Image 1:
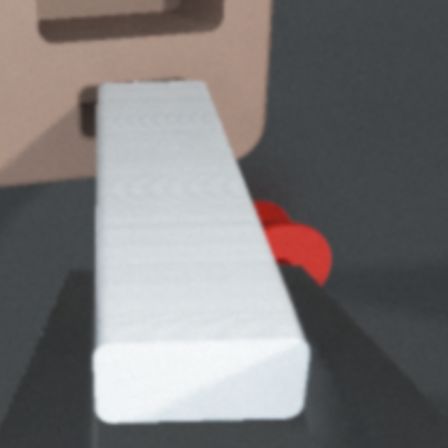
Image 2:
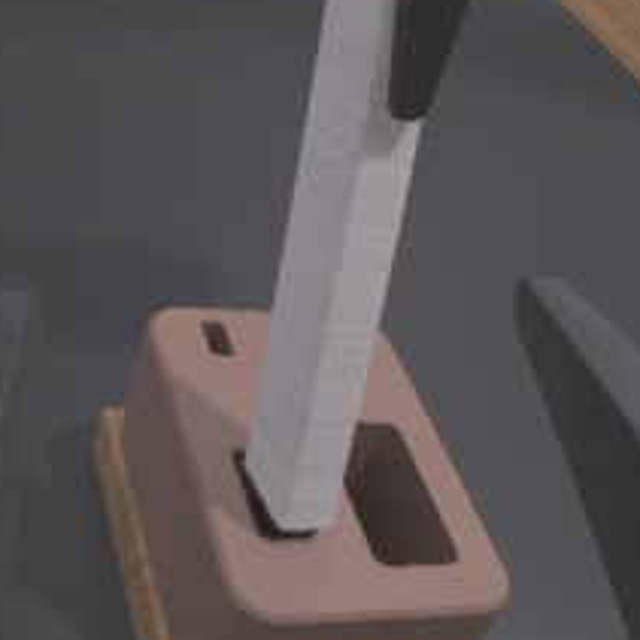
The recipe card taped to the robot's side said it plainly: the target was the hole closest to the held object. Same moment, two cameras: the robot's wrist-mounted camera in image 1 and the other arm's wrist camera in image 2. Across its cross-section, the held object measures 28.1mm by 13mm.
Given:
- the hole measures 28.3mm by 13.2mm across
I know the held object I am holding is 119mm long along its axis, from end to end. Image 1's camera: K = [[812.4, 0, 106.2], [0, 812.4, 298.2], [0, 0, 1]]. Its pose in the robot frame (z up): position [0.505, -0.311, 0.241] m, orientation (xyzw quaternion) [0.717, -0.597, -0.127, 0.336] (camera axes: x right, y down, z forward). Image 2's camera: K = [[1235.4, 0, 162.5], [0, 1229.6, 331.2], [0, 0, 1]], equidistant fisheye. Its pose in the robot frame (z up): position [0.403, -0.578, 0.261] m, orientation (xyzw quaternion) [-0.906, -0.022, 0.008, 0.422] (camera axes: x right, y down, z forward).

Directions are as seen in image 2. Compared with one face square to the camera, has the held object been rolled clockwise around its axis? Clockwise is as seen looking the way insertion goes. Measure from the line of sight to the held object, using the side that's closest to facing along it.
No

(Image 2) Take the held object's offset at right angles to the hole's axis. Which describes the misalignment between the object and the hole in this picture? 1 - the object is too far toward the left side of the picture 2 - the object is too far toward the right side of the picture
2

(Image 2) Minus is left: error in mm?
3.2 mm

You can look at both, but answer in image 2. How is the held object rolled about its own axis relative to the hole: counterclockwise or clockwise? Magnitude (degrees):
0°

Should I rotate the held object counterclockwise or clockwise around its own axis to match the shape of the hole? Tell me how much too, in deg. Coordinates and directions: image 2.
0°

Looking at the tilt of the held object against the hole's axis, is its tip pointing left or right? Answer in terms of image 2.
Right

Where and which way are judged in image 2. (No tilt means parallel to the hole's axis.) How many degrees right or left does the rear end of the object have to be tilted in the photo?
9° right.

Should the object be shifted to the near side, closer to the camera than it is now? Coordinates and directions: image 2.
No

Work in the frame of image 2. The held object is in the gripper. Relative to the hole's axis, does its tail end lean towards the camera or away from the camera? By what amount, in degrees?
9° away

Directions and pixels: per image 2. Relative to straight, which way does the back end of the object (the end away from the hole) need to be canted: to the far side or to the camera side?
Camera side
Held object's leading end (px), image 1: [152, 106]
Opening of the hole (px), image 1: [134, 110]
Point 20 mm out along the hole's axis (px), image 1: [154, 130]
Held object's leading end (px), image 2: [286, 493]
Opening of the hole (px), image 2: [272, 490]
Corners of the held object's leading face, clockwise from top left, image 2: [241, 460], [293, 459], [334, 527], [279, 530]
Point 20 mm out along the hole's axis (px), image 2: [297, 427]
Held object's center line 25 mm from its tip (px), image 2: [306, 397]
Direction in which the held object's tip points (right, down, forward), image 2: [-0.13, 0.89, 0.43]
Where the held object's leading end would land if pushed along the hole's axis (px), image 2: [282, 503]
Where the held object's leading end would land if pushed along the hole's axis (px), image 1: [148, 103]
